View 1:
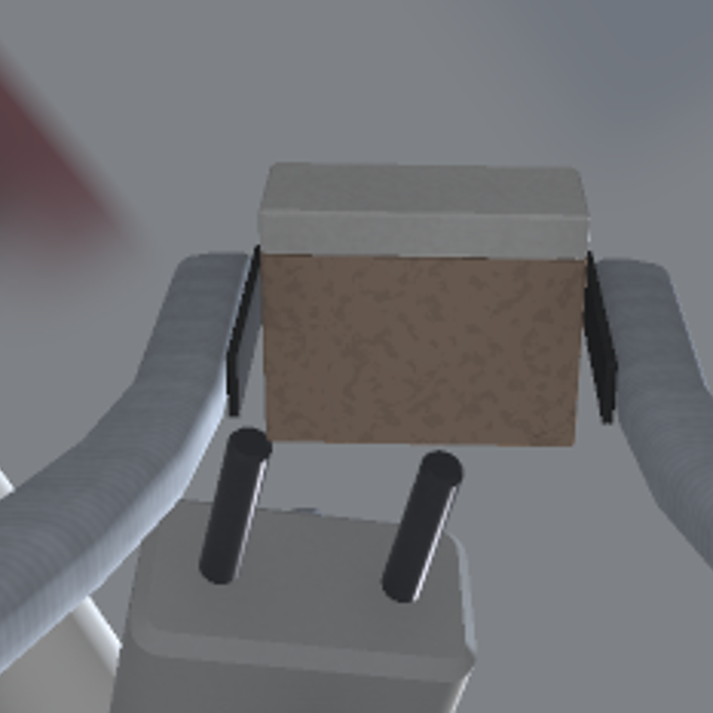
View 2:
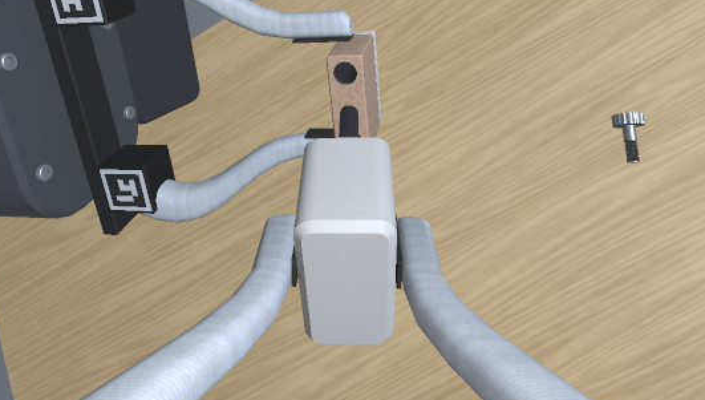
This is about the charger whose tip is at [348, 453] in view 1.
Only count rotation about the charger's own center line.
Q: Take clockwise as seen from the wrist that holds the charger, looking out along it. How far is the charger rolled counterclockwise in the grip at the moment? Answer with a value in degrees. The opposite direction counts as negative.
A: 2
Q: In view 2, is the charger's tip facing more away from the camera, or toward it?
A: Away
